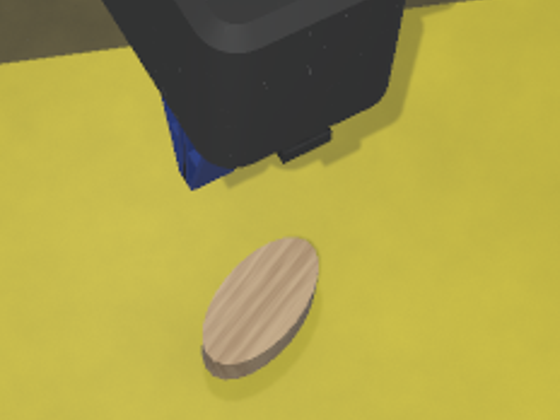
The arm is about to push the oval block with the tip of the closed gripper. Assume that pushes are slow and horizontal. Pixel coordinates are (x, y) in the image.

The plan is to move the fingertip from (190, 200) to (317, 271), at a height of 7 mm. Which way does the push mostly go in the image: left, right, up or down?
right

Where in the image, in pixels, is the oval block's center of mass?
(260, 308)

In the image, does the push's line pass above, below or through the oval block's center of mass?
Above it

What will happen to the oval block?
It slides, and turns clockwise by about 35° (seen from above).
